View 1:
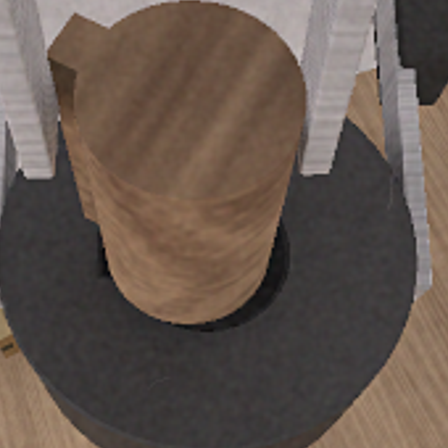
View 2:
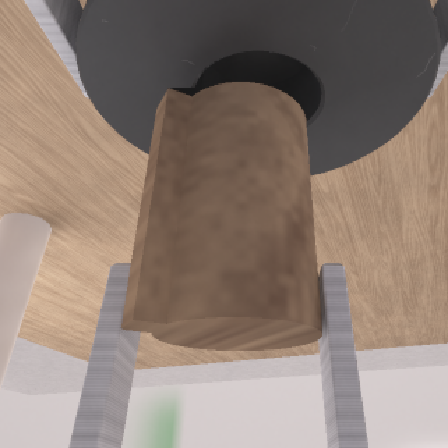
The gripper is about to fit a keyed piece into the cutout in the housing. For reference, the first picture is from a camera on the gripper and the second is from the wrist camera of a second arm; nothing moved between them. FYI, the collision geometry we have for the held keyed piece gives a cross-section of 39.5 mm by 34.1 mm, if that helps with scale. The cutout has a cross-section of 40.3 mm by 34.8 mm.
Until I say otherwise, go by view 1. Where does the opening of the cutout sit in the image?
(206, 251)
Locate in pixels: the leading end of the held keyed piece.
(188, 247)
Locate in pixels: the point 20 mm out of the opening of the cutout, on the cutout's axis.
(209, 209)
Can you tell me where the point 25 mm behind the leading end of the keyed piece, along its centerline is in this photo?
(188, 189)
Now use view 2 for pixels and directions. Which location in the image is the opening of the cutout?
(257, 102)
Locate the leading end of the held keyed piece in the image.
(242, 126)
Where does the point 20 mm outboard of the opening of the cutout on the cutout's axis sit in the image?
(257, 163)
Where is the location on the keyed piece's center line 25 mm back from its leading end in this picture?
(240, 209)
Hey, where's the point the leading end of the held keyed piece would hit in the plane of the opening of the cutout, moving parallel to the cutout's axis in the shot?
(243, 106)
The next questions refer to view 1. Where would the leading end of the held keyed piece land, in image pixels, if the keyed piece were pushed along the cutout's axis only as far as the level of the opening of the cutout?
(187, 260)
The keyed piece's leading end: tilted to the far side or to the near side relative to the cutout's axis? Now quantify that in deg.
0 deg
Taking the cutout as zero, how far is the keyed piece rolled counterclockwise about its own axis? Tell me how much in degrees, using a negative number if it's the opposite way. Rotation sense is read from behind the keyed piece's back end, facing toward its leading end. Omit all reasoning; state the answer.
-29
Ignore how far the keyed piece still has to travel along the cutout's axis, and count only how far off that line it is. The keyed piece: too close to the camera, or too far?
Too close
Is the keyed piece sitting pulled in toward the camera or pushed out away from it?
Pulled in toward the camera, 2.2 mm.
